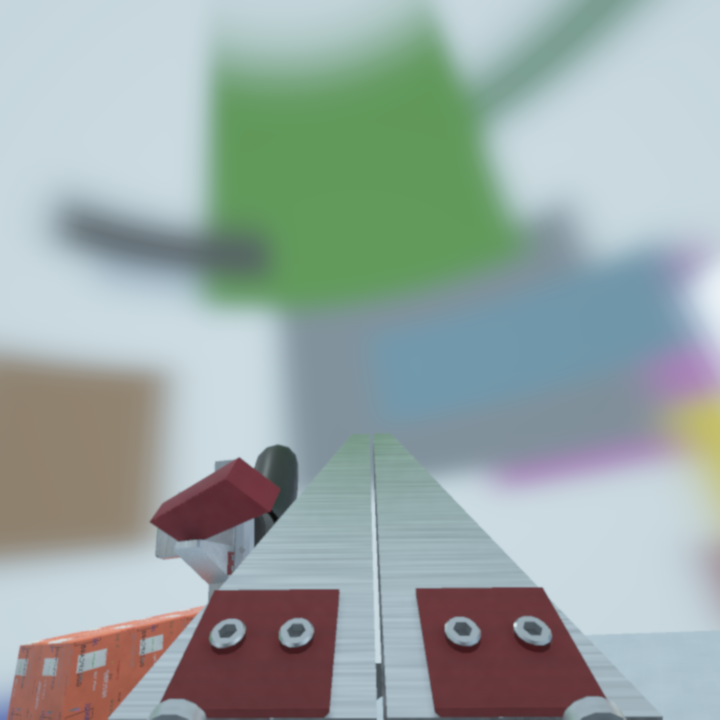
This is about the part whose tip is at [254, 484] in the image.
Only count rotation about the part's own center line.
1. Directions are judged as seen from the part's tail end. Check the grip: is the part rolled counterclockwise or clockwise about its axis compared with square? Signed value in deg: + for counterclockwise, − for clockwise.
32.0

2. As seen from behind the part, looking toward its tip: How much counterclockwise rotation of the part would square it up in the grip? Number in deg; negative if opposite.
-32.0

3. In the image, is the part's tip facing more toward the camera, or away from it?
toward
